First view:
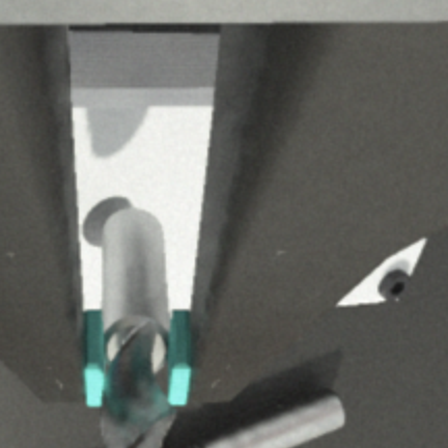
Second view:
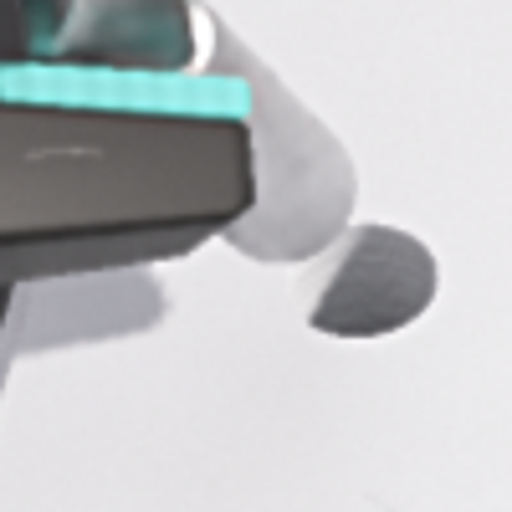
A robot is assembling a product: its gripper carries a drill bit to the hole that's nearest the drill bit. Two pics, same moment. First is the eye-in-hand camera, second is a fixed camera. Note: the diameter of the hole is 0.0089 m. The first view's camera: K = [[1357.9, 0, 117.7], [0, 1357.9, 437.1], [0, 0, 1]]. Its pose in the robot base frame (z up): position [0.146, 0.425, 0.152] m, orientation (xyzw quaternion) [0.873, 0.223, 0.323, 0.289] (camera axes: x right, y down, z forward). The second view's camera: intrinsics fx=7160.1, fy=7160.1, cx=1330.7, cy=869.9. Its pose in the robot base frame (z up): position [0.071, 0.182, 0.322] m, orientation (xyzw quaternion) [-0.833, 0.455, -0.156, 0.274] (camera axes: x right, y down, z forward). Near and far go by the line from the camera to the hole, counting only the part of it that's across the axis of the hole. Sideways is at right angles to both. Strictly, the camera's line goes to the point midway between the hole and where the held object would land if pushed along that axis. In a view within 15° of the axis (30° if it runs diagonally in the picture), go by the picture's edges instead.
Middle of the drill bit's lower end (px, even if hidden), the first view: (132, 233)
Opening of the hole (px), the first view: (109, 222)
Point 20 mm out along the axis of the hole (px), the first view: (171, 302)
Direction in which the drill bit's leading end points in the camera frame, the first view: [0.00, -0.57, 0.82]
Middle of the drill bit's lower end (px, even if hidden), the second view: (287, 195)
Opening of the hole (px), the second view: (362, 280)
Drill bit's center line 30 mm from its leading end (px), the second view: (134, 45)
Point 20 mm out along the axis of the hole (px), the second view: (327, 44)
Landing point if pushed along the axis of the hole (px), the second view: (302, 287)
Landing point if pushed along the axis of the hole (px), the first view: (108, 202)
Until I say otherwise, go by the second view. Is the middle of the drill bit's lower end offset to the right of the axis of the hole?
No
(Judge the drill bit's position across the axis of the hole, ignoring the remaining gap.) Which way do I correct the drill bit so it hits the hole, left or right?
right
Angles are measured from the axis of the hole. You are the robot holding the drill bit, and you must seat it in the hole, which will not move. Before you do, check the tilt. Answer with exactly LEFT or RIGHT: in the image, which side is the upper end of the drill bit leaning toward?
LEFT
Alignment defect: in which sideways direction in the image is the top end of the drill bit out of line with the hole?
Left
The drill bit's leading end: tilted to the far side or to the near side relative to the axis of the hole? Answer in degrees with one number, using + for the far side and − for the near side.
25
